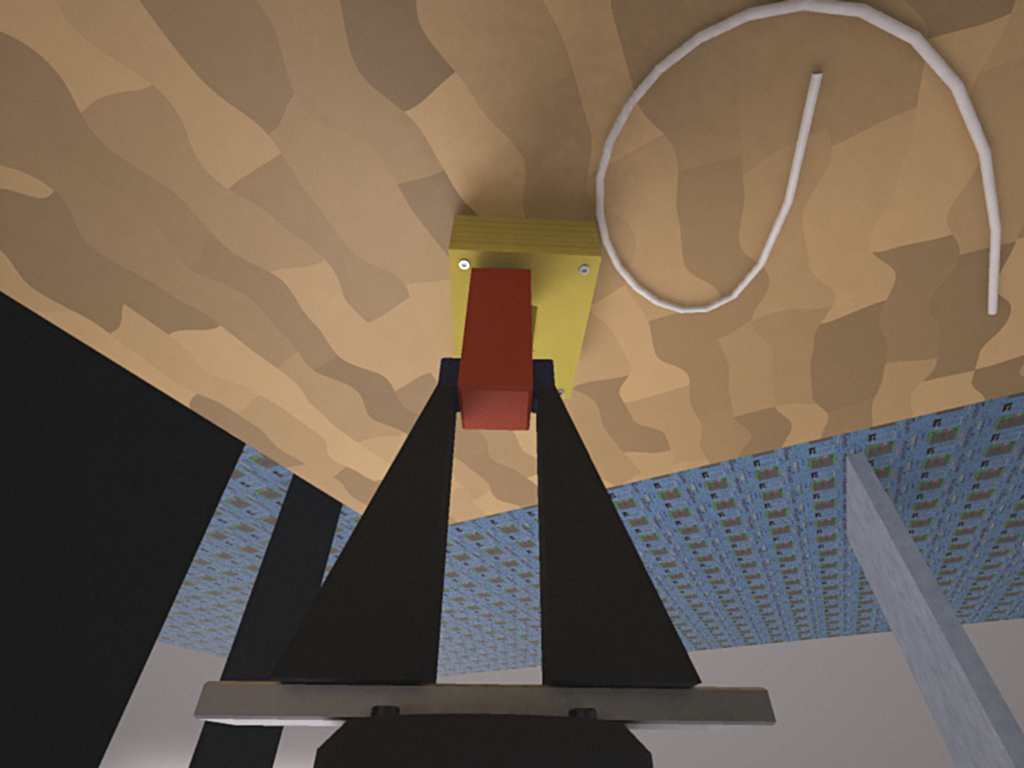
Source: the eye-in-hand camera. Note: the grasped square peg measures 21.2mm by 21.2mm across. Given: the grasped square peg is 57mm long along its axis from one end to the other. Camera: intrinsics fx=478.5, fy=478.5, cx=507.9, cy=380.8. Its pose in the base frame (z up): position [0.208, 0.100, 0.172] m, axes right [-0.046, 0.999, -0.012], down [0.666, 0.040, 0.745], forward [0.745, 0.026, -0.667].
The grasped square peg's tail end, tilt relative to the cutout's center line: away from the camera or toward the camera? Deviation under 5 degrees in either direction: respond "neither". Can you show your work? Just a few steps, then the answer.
Tip at (501, 290)
50 mm back along its center line: (496, 392)
If it were straight, that would be at (497, 391)
The difference has a component of 1.3 px away from the camera
At about 2.12 px/mm, that's 1.3 / 2.12 = 0.6 mm
Its tail end leans asin(0.6 / 50) = 1° that way, so its tip points toward the camera
So: neither
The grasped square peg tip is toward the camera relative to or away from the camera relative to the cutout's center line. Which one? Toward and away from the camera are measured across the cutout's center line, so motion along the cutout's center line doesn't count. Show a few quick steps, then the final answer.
Tip at (501, 290), cutout at (506, 328)
Gap along the axis ≈ 2.8 mm
Pushed straight in, it lands at (501, 285)
Its miss has a component of 42.5 px toward the camera
Scale that way ≈ 1.97 px/mm
Offset = 42.5 / 1.97 = 21.6 mm
So: toward
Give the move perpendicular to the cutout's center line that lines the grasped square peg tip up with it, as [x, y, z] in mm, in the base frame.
[21.5, 2.9, 0.0]
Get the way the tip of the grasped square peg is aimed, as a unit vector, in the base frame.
[-0.01, 0.01, -1.00]
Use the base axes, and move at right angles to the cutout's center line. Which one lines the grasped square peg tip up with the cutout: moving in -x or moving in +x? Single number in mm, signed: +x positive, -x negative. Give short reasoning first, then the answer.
Move right ≈ 2.5 mm, along [-0.02, 1.00, 0.00]
Move away from the camera ≈ 21.5 mm, along [1.00, 0.02, 0.00]
x: 2.5 × -0.02 + 21.5 × 1.0 = 21.4 mm
So: 21.4
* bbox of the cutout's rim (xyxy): [477, 304, 537, 349]
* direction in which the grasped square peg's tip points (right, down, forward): [0.02, -0.75, 0.66]
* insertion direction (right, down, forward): [0.01, -0.75, 0.67]
